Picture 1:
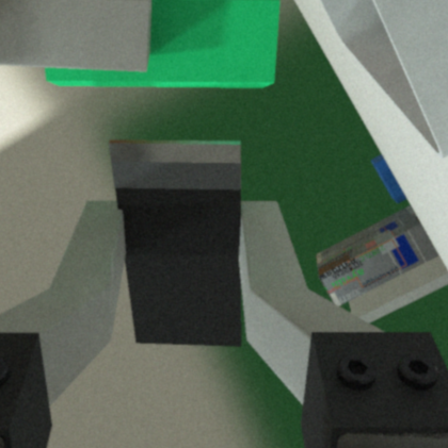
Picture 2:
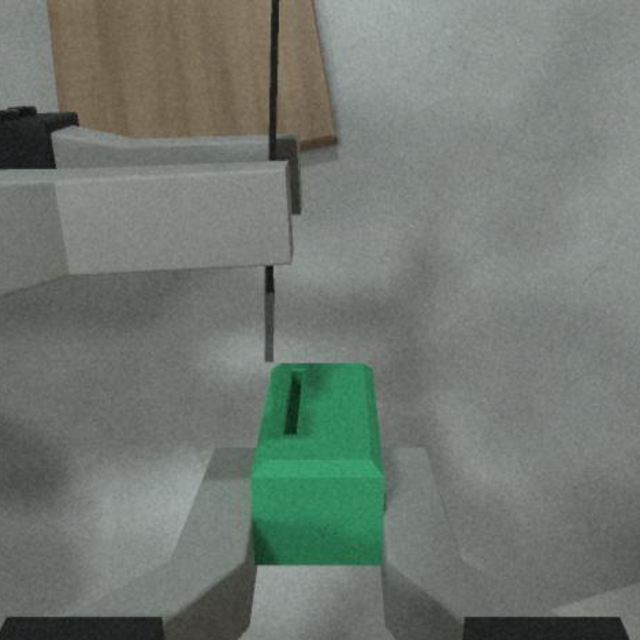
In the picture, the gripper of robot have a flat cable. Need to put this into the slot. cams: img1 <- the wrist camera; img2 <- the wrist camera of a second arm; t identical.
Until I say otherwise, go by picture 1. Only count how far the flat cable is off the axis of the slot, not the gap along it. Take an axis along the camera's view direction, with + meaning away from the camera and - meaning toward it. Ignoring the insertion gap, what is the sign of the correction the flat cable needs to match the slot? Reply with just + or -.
+
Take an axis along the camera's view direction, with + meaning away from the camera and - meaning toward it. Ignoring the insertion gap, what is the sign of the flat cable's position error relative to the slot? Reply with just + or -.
-
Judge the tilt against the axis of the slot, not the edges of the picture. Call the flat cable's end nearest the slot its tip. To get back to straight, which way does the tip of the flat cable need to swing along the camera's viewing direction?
Away from the camera
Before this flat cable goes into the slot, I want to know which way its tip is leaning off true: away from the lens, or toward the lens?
Toward the lens
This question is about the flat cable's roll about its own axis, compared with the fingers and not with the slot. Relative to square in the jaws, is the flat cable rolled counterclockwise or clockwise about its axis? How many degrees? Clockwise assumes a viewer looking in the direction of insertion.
5° counterclockwise
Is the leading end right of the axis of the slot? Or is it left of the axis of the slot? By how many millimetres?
0 mm
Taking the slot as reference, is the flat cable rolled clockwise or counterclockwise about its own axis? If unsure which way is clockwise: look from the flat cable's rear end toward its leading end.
counterclockwise
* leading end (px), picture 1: (174, 142)
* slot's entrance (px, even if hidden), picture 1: (176, 80)
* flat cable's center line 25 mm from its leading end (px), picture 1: (181, 247)
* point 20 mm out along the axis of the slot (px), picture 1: (177, 175)
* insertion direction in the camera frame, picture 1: [0.02, -0.87, -0.49]
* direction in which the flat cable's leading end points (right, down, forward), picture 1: [-0.03, -0.84, -0.54]
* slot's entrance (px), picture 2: (294, 398)
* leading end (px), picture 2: (268, 336)
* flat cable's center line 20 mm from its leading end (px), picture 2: (270, 204)
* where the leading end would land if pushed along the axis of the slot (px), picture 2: (270, 399)
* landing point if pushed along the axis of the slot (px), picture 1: (173, 88)
